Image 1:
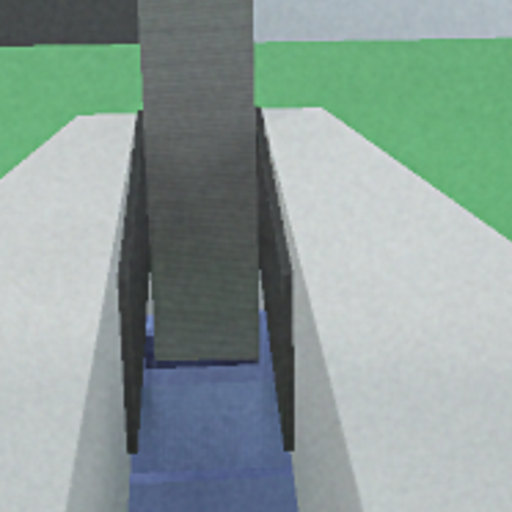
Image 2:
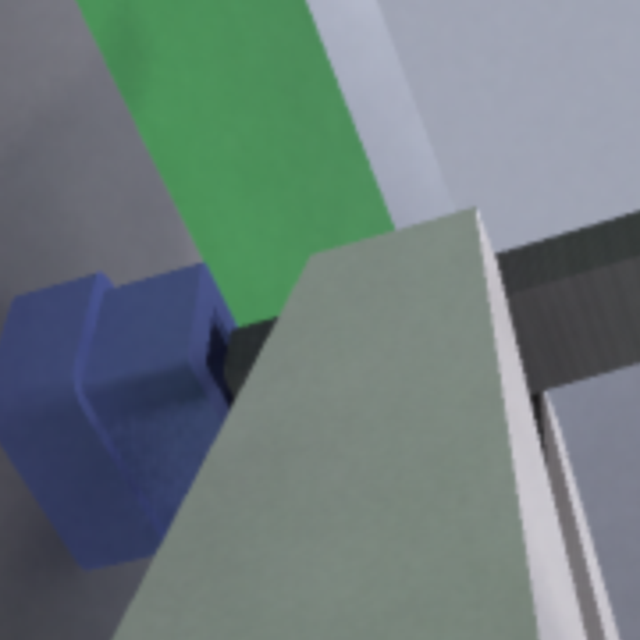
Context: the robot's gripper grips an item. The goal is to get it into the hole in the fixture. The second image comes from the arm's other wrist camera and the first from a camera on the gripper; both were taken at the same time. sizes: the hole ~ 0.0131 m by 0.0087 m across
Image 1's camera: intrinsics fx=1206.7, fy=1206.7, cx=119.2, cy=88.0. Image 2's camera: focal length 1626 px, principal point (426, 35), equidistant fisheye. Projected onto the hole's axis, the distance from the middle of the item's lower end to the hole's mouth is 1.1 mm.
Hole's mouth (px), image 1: (198, 346)
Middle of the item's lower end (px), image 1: (206, 342)
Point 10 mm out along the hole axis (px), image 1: (195, 272)
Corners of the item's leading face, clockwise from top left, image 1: (156, 328), (256, 326), (260, 358), (155, 360)
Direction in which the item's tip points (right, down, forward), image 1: [0.05, 0.96, 0.29]
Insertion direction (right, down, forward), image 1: [0.05, 0.96, 0.29]
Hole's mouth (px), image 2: (236, 385)
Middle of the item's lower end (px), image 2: (249, 397)
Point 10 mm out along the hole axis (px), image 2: (326, 360)
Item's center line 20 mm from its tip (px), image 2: (432, 347)
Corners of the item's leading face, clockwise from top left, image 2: (230, 329), (274, 418), (269, 465), (223, 374)
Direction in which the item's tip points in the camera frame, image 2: [-0.95, 0.30, 0.13]
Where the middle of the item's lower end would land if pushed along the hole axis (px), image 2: (239, 400)
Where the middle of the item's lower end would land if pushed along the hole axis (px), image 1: (207, 351)

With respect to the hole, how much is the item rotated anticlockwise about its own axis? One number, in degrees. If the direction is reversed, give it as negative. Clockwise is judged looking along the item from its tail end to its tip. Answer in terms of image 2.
-3

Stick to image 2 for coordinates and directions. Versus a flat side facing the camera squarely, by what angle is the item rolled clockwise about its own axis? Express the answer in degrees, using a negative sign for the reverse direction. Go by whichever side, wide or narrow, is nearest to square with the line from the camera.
-34

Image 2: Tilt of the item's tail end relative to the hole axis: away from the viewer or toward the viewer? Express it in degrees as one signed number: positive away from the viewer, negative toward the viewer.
0
